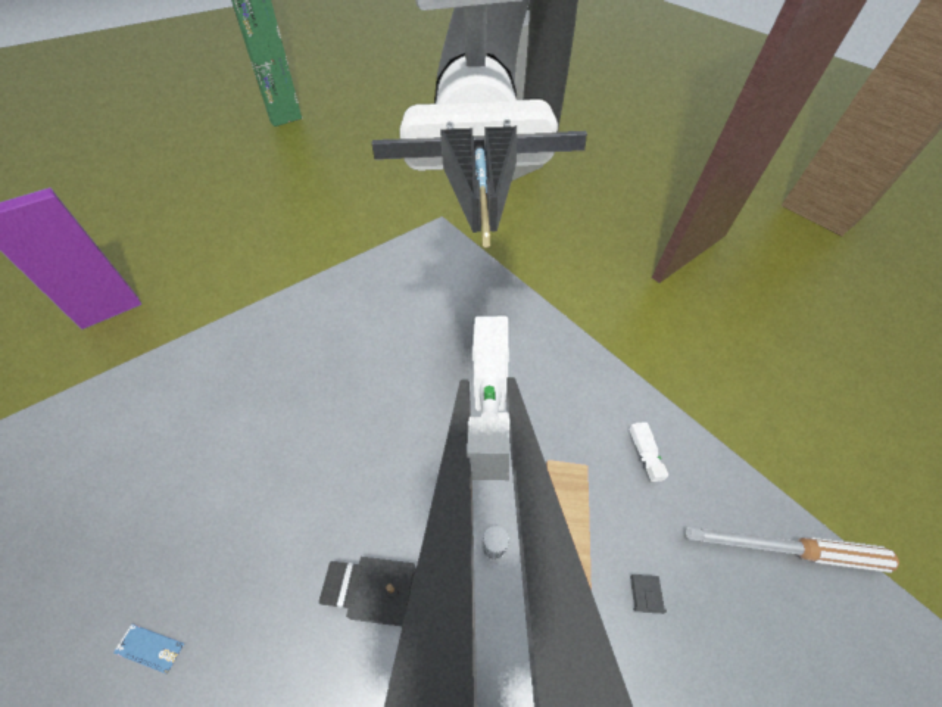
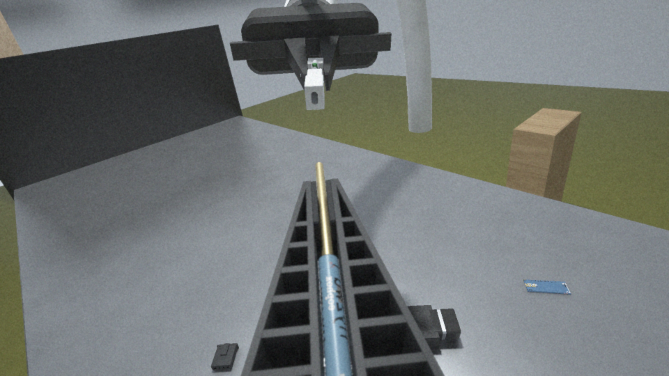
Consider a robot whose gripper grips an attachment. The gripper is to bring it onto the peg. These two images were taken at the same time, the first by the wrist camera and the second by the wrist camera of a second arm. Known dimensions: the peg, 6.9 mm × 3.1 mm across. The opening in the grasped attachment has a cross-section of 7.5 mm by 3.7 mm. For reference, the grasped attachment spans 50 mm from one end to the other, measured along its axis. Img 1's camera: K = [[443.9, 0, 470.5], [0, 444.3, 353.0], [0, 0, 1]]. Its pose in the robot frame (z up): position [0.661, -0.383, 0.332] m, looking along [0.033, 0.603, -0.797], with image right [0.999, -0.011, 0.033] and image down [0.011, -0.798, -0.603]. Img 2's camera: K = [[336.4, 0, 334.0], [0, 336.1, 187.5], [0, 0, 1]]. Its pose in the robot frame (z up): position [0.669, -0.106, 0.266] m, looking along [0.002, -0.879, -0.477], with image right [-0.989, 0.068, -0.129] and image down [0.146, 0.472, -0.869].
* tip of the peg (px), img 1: (486, 241)
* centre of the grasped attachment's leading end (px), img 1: (491, 333)
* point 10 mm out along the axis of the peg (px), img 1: (487, 254)
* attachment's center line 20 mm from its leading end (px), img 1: (490, 378)
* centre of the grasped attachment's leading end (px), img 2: (314, 98)
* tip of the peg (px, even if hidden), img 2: (319, 168)
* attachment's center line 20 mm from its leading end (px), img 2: (315, 84)
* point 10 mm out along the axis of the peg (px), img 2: (318, 155)
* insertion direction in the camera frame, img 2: [0.09, 0.60, -0.80]
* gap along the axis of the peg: 63.9 mm
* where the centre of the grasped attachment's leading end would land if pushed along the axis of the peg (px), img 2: (321, 160)
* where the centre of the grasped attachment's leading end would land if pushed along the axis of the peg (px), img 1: (484, 234)
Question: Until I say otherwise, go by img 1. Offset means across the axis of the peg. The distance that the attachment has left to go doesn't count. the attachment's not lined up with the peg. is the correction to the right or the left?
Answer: to the right
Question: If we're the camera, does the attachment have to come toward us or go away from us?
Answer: away from us
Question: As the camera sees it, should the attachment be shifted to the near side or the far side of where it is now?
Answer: the far side
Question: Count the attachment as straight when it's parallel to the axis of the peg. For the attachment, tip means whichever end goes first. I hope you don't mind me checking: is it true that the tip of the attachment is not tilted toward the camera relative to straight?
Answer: Yes
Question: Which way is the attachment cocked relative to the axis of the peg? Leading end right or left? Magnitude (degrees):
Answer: 3.6 deg right
